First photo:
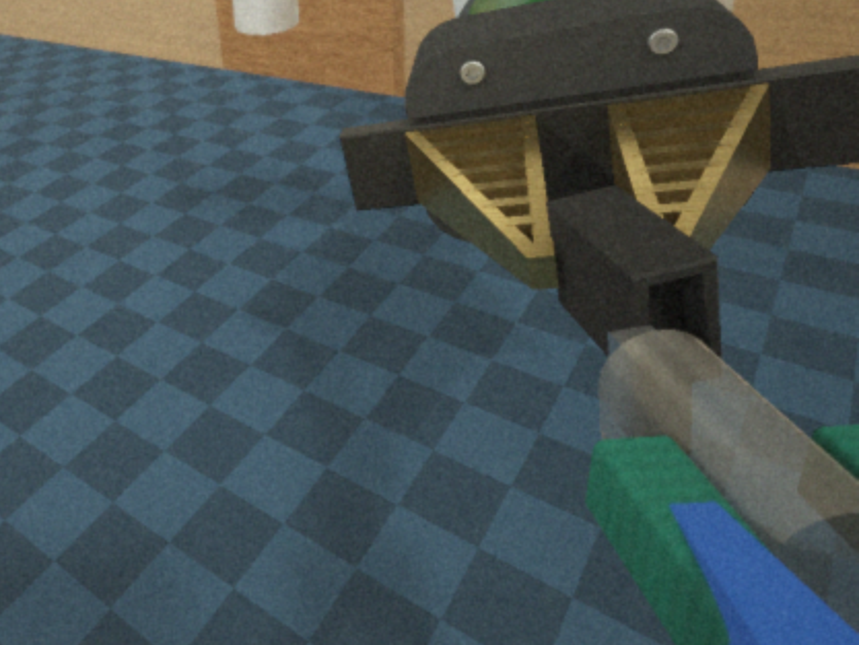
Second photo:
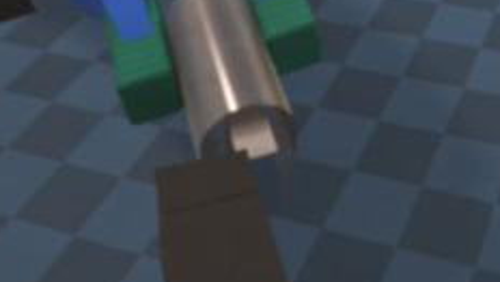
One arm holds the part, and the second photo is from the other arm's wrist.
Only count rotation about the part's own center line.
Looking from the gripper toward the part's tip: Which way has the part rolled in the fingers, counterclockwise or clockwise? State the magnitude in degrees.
Counterclockwise, 8°
